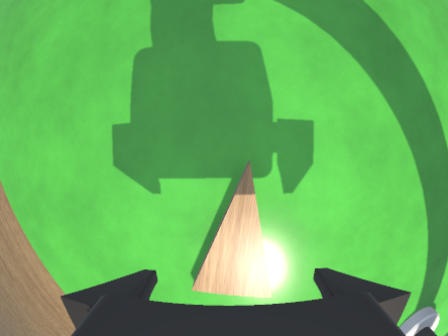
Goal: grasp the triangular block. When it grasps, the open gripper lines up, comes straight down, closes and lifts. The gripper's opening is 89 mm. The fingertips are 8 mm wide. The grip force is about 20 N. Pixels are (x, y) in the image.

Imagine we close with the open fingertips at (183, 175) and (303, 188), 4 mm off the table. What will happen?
It's held firmly, and lifts cleanly.
